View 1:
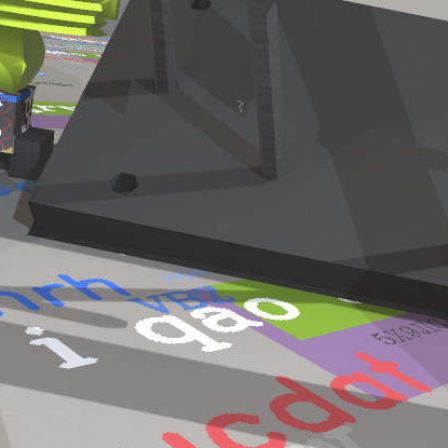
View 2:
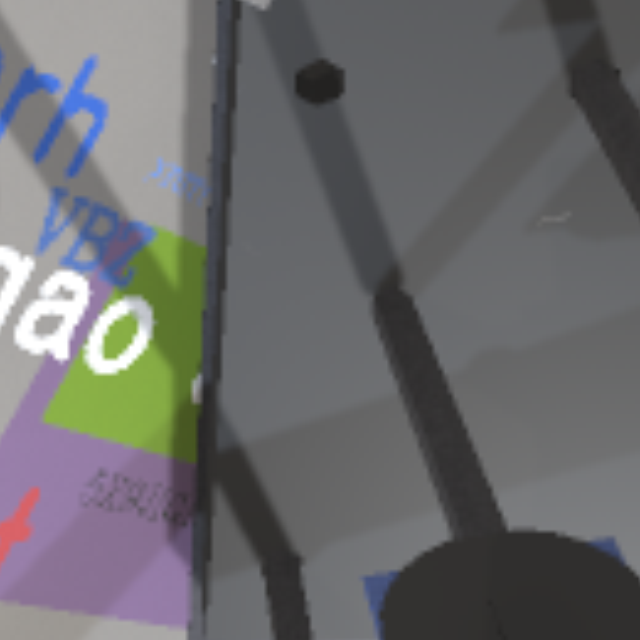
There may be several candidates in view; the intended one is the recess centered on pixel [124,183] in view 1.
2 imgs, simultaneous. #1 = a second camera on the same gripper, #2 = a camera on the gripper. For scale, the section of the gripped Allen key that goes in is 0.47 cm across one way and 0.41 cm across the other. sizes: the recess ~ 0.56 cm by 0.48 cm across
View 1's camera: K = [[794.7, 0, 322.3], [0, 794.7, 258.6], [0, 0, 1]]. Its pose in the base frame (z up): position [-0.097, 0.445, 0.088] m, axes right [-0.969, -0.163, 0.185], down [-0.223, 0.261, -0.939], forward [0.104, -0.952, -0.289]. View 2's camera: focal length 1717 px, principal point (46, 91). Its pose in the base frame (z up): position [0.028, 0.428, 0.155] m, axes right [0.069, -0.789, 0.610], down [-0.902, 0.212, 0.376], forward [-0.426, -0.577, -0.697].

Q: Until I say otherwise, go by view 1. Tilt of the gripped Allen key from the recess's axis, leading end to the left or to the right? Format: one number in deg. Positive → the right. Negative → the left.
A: +6
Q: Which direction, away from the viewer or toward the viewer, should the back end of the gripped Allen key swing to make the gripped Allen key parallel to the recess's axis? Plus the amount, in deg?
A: Toward, 3 degrees
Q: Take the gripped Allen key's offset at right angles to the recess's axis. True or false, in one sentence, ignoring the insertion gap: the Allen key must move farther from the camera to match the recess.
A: False, it must not move farther from the camera.
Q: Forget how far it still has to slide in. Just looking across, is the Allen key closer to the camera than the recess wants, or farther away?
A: farther away
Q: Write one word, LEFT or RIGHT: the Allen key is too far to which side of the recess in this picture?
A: RIGHT
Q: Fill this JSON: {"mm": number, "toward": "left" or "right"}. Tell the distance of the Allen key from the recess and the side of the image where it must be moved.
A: {"mm": 28.0, "toward": "left"}
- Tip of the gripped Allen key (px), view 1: (273, 171)
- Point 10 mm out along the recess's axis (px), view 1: (118, 146)
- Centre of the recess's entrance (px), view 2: (320, 82)
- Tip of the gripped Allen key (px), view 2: (390, 304)
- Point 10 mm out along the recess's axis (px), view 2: (334, 132)
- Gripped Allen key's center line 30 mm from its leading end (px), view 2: (454, 468)
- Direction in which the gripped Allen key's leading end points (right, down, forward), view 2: [-0.01, -0.38, 0.92]
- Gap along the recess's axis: 0.9 mm
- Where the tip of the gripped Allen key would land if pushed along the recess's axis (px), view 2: (389, 299)
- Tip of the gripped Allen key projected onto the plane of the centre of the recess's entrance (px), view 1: (273, 174)
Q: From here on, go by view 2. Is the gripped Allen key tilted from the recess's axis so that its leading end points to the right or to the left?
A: Left
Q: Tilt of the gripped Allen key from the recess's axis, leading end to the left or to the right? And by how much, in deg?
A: Left, 3 degrees
